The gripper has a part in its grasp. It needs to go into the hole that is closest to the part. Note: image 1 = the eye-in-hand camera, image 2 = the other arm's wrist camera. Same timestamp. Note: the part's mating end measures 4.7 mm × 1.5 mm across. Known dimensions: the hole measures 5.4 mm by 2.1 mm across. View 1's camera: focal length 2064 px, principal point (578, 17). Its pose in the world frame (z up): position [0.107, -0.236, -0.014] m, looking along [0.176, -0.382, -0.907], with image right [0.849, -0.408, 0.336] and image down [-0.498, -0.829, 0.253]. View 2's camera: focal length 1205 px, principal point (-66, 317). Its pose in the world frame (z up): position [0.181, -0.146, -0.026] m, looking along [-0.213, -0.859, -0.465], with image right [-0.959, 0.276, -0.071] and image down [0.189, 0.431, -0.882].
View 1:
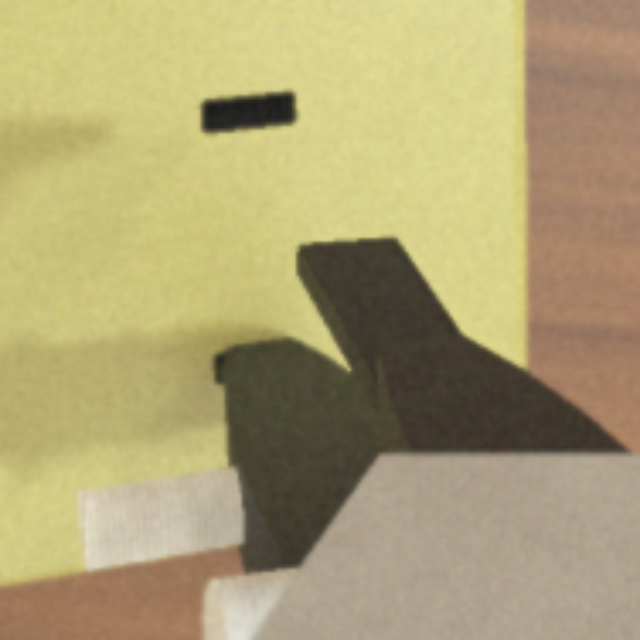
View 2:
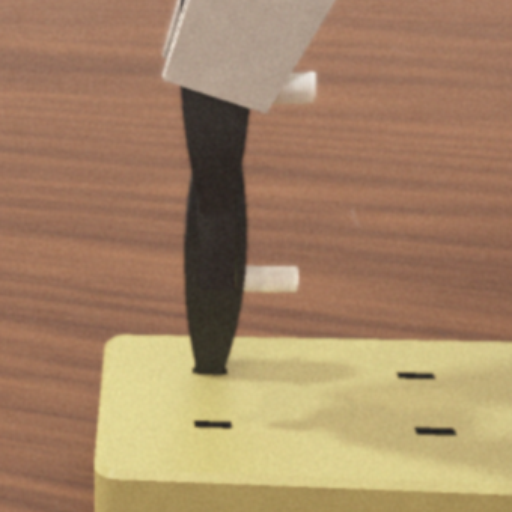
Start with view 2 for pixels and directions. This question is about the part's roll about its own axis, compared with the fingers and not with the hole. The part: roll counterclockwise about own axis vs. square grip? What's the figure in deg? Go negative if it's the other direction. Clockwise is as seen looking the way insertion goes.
-4

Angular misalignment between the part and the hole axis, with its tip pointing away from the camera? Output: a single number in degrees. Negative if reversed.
-5

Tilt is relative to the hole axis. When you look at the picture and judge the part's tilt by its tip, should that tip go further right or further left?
The tip should go further left.

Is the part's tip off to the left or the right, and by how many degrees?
The right, 2°

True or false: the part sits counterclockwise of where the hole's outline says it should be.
False.
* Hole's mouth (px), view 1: (249, 112)
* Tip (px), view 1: (346, 253)
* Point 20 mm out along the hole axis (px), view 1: (331, 239)
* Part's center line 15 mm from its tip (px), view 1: (449, 419)
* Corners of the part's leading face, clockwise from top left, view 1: (296, 243), (397, 235), (394, 263), (294, 272)
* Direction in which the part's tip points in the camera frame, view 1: [-0.37, -0.34, 0.87]
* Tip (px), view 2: (217, 287)
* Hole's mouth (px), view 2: (213, 424)
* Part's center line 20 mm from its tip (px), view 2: (216, 142)
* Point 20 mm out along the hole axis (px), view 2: (218, 300)
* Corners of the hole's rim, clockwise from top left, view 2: (193, 420), (231, 421), (232, 429), (194, 427)
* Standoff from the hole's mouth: 21.9 mm
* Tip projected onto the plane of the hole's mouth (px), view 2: (211, 424)
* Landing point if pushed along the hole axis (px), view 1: (253, 112)
